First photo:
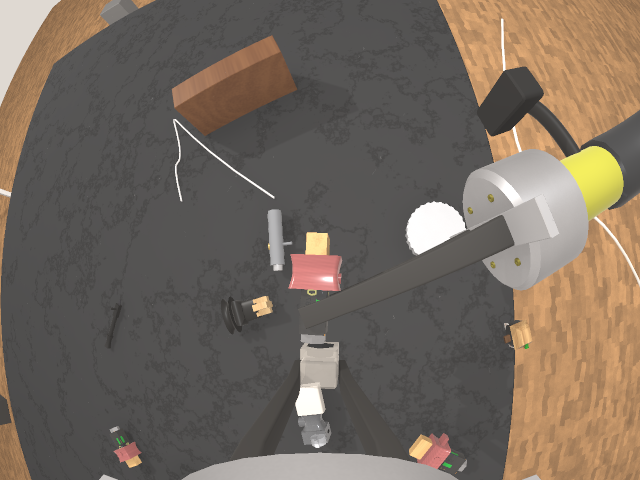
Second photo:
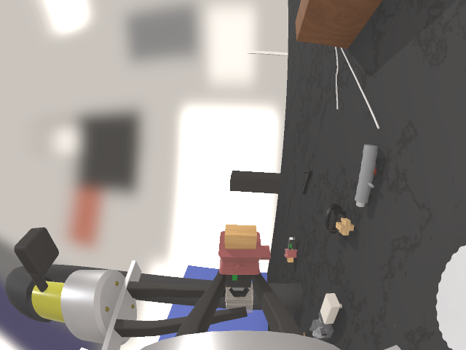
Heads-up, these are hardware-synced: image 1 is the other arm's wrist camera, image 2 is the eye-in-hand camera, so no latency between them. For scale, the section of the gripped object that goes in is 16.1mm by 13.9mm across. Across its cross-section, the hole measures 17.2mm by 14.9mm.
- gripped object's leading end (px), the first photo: (313, 341)
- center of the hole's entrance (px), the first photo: (320, 345)
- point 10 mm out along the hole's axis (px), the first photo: (320, 328)
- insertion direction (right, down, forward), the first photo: [-0.01, 0.99, -0.13]
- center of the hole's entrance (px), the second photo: (239, 290)
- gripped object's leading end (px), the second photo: (238, 284)
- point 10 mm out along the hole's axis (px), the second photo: (239, 282)
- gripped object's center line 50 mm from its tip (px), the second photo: (240, 243)
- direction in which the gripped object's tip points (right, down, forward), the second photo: [-0.01, 0.91, 0.42]
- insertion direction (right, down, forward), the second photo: [0.01, 0.92, 0.38]
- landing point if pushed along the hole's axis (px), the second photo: (238, 286)
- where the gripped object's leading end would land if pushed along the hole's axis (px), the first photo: (313, 345)
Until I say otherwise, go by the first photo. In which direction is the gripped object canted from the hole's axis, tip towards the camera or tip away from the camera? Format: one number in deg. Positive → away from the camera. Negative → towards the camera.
-1
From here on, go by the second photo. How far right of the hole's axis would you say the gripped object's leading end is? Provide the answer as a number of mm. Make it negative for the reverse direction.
-0.9
